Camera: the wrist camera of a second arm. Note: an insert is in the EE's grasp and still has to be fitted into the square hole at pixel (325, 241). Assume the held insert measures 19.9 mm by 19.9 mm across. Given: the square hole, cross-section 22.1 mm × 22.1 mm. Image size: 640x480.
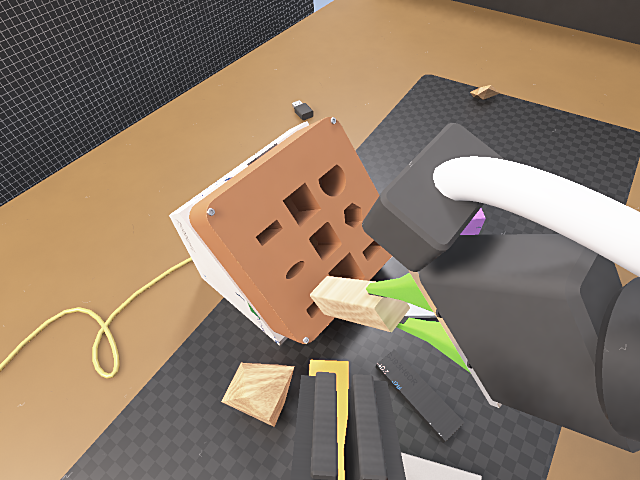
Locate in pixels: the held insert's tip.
(326, 295)
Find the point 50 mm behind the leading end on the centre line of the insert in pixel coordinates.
(372, 304)
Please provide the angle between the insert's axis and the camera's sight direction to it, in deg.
35°
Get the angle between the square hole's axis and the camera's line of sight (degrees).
34°
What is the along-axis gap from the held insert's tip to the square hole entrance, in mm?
13.8 mm
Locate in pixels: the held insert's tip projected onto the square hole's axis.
(336, 241)
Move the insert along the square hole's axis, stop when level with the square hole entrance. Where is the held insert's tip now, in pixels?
(315, 293)
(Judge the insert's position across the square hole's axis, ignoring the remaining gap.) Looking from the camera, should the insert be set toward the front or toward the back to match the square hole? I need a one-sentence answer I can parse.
It should be set toward the back.
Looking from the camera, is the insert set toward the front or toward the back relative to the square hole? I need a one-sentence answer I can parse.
It is set toward the front.
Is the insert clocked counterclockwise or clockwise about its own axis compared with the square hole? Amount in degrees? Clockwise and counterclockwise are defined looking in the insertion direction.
Counterclockwise, 2°
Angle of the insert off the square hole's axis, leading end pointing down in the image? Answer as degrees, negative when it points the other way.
0
